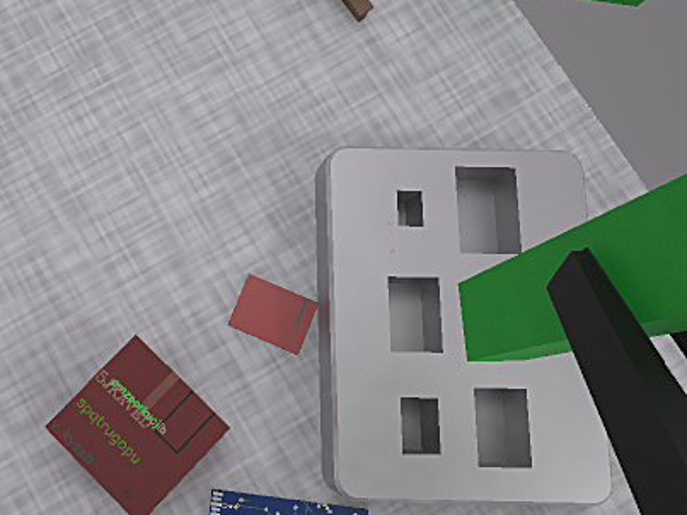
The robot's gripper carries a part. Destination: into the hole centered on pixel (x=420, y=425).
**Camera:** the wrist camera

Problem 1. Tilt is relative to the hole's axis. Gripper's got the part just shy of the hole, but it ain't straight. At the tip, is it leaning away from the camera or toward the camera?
Away
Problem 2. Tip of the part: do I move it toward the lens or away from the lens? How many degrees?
Toward the lens, 2°
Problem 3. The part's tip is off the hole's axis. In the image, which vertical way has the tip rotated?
Down
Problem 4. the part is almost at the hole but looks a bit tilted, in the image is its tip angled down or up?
its tip is angled down.
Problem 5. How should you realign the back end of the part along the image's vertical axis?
Tilt it down
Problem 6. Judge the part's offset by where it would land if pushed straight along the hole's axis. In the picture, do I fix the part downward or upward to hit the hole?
Fix it downward in the picture.
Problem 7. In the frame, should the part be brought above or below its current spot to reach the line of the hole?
Below
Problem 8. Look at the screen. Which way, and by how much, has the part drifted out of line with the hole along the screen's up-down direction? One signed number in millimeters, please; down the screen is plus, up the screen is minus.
-32.7 mm
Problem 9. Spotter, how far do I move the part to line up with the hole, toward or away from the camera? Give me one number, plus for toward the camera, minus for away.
-17.5 mm
